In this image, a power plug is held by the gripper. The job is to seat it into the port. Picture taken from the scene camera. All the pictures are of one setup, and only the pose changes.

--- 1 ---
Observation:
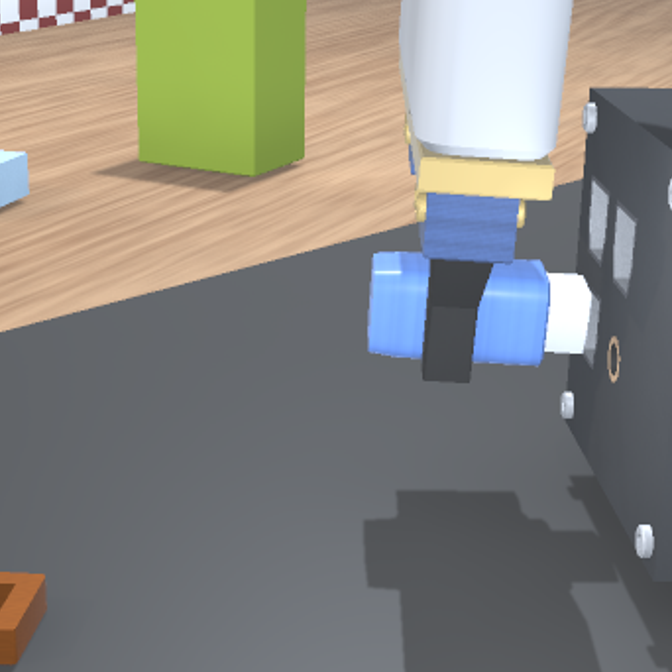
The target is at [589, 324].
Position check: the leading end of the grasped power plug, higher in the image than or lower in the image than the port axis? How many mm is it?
Higher, 1.9 mm
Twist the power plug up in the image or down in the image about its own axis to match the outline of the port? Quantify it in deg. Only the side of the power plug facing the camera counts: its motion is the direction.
Up, 2 deg
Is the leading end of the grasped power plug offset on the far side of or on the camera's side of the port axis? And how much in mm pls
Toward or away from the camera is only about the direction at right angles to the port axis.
Camera's side, 0.5 mm
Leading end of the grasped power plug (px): [584, 315]
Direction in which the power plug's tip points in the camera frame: [1.00, 0.06, 0.04]
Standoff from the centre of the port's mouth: 1.3 mm

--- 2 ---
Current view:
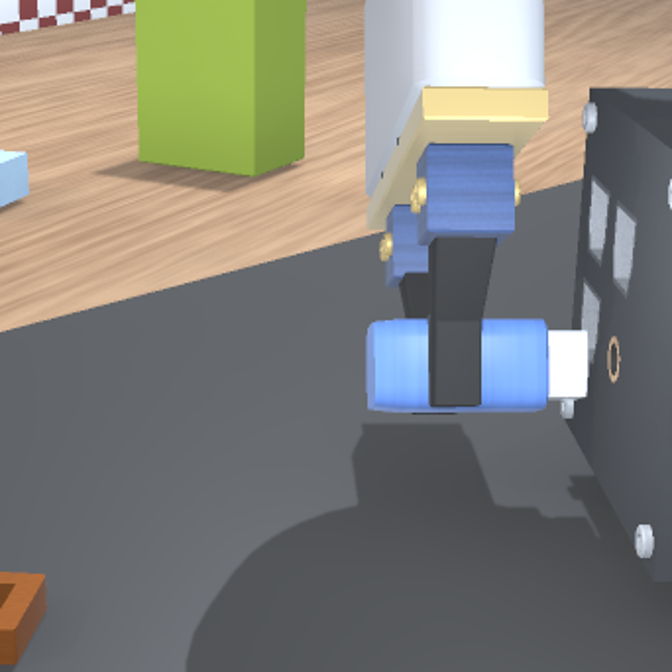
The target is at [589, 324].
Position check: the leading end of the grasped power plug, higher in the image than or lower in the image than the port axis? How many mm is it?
Lower, 9.0 mm
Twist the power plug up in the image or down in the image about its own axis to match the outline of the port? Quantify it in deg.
Down, 24 deg
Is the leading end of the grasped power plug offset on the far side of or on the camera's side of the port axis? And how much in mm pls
Far side, 2.5 mm
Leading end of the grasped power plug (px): [581, 366]
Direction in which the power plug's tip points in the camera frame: [1.00, 0.00, 0.10]
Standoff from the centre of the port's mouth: 1.2 mm

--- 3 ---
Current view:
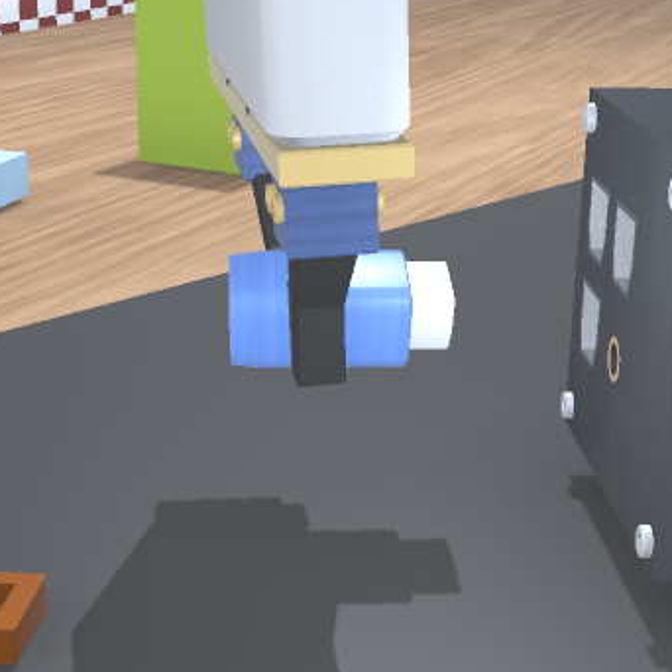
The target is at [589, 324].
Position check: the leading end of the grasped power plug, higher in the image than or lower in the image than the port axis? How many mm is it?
Higher, 3.4 mm
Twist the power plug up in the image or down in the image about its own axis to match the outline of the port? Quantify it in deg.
Up, 17 deg
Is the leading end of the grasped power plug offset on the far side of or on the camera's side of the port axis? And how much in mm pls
Camera's side, 2.8 mm
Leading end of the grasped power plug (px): [448, 307]
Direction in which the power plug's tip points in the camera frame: [0.99, -0.01, 0.11]
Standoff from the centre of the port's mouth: 30.8 mm

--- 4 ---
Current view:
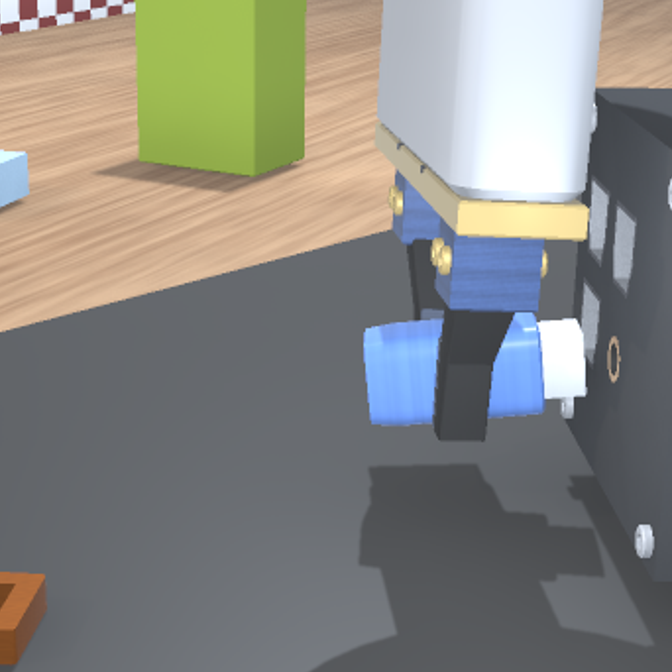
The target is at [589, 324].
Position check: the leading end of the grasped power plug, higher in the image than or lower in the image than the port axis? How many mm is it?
Lower, 7.1 mm
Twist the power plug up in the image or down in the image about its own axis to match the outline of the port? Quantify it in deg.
Down, 4 deg
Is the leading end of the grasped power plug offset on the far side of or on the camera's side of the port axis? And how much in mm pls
Camera's side, 2.1 mm
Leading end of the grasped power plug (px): [581, 357]
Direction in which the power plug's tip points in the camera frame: [1.00, -0.08, -0.04]
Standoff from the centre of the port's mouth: 2.1 mm

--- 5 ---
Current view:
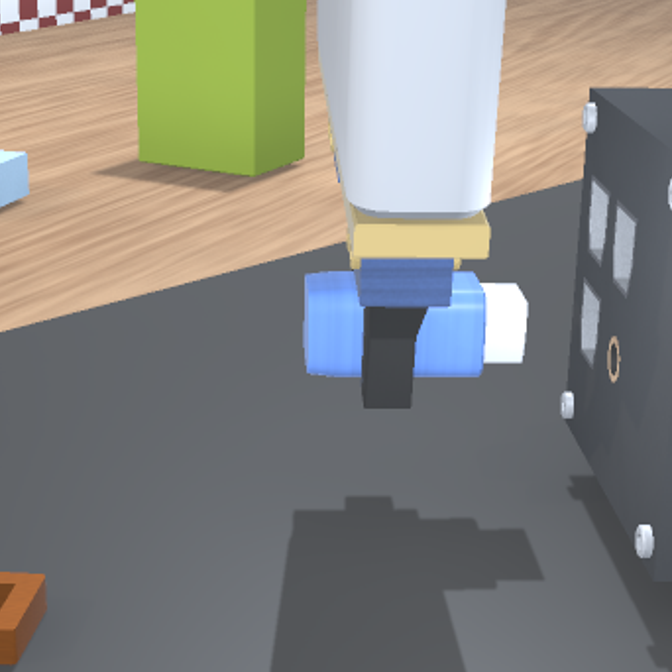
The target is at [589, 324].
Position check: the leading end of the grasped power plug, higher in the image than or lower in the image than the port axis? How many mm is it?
Higher, 0.1 mm
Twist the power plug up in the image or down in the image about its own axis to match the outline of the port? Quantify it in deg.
0 deg
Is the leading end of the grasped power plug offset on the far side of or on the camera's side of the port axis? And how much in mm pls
0.0 mm
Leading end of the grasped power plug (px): [520, 324]
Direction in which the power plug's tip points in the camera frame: [1.00, 0.00, 0.10]
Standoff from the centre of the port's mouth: 14.9 mm

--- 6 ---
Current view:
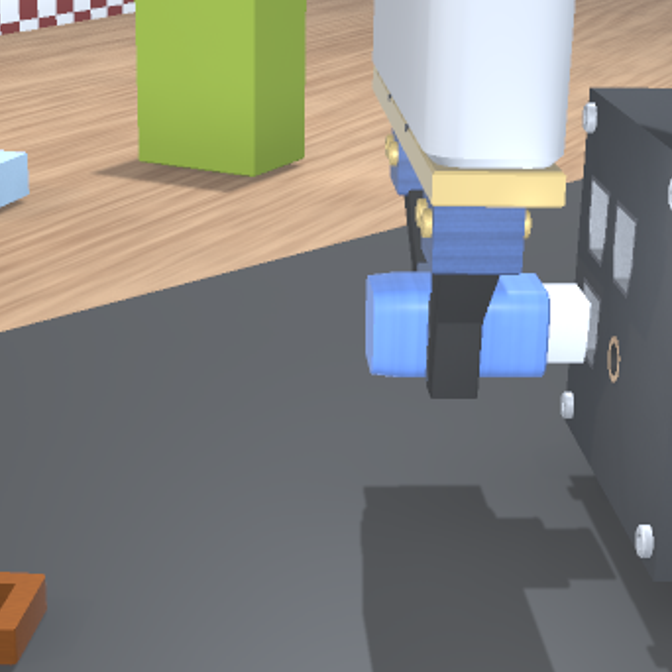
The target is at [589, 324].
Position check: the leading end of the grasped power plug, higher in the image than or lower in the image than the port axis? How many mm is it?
0.0 mm
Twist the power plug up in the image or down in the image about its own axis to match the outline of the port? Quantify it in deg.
0 deg
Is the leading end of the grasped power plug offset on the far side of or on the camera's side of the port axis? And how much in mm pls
0.0 mm
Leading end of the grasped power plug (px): [581, 324]
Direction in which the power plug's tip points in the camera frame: [1.00, 0.00, 0.10]
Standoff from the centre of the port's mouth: 1.7 mm
